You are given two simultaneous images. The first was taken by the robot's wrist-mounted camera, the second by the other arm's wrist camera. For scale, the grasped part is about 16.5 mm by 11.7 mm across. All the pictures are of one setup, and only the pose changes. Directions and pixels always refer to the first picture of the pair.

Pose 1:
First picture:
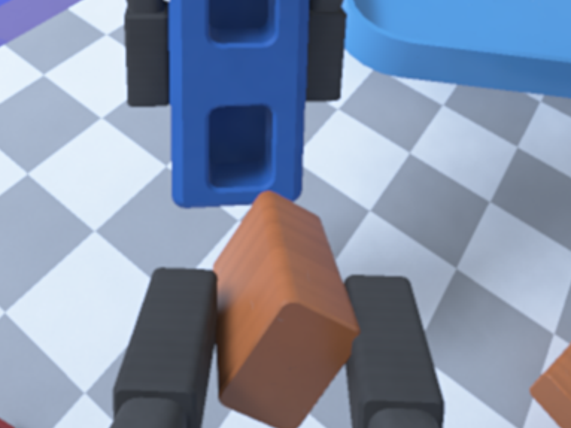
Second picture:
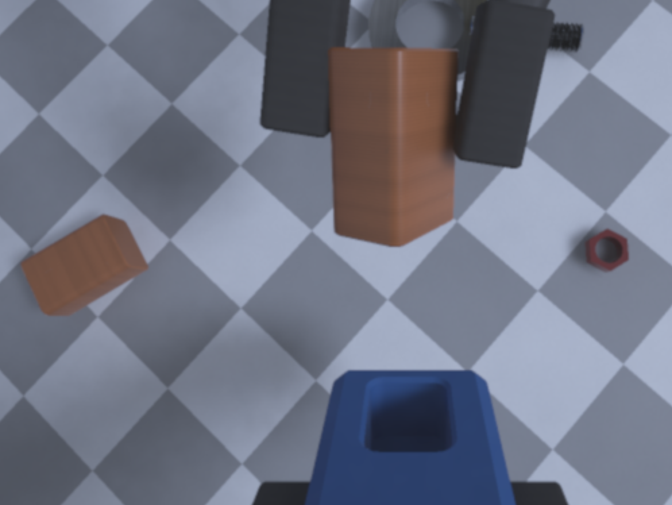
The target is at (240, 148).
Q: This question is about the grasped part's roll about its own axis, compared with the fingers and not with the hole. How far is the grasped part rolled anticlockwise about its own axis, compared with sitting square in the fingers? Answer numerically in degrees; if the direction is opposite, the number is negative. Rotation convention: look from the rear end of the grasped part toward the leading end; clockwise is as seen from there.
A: -32
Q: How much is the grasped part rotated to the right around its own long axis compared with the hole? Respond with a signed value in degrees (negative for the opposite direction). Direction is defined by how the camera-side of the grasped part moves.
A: 32
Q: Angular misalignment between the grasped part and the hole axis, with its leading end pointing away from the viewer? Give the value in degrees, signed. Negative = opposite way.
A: 0
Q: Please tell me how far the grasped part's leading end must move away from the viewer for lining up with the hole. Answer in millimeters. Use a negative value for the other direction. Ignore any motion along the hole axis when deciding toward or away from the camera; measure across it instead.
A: -2
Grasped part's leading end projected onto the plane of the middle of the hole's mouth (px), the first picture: (249, 157)

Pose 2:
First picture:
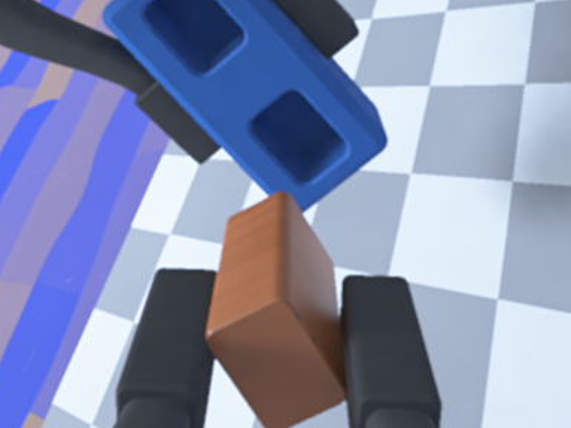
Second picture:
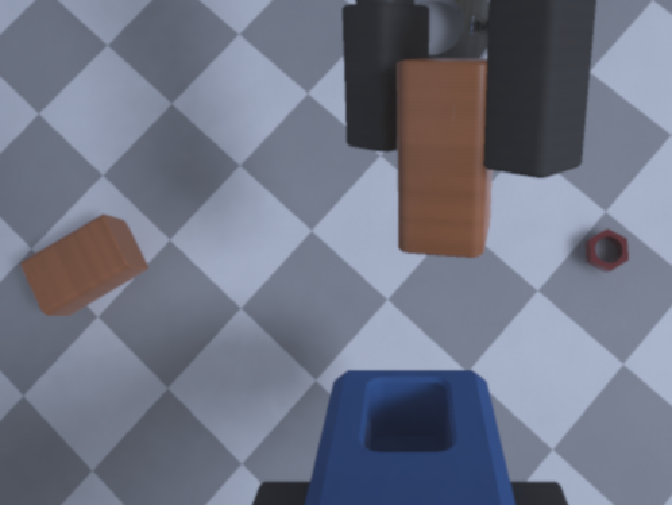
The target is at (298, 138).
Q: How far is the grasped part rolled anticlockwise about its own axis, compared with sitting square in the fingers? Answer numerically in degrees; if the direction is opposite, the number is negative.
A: 32
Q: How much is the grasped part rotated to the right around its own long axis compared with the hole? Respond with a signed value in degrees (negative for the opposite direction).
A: 11
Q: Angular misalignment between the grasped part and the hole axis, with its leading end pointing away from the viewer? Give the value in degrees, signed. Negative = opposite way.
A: 0
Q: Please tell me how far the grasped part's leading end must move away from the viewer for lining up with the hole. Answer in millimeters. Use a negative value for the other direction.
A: -5
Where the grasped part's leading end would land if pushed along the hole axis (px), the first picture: (282, 161)

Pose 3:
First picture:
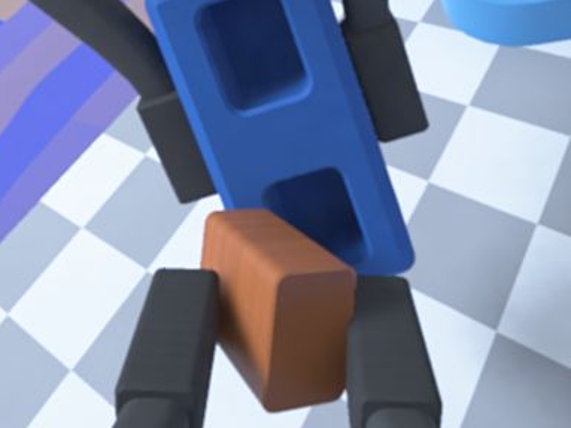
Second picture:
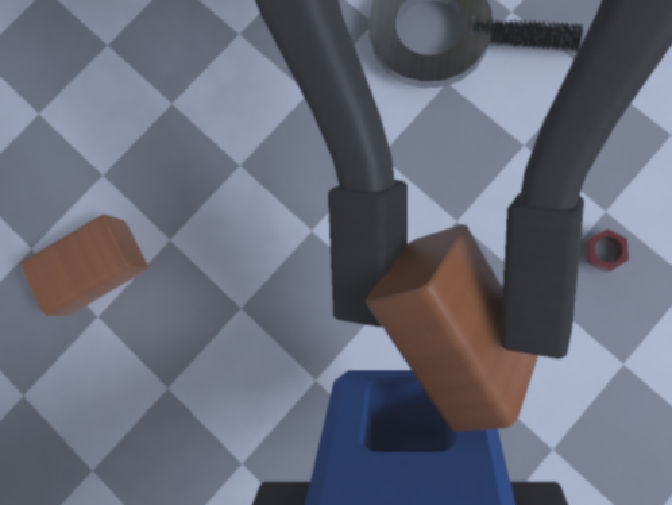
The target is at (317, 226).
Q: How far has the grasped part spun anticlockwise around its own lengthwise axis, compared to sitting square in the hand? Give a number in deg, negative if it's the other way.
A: -5
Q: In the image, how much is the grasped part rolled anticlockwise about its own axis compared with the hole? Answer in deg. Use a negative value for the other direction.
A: -28
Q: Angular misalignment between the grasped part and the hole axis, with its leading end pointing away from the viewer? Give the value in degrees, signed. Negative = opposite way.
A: 14
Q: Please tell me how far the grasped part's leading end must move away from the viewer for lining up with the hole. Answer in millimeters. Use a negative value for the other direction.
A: -4
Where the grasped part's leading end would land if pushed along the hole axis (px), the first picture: (236, 245)

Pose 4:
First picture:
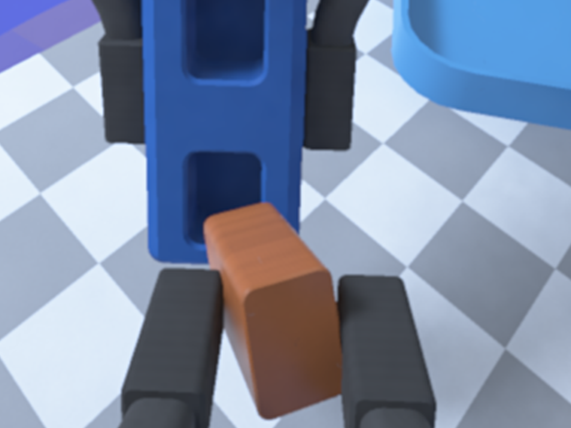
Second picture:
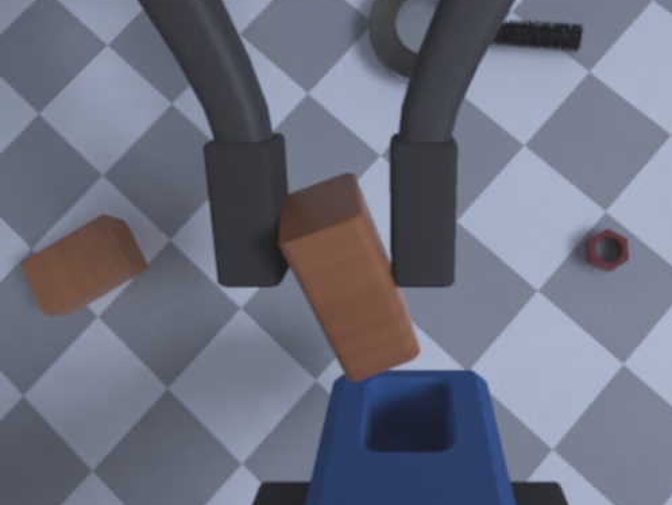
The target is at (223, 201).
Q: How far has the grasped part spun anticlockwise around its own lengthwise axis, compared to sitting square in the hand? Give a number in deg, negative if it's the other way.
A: 10
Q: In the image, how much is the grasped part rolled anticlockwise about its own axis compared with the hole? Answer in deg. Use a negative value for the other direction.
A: 8
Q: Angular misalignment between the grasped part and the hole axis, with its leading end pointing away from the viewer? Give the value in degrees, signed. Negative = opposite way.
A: 15
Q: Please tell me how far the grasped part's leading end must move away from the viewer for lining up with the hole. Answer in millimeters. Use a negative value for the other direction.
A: -3
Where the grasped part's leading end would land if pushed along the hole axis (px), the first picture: (250, 220)
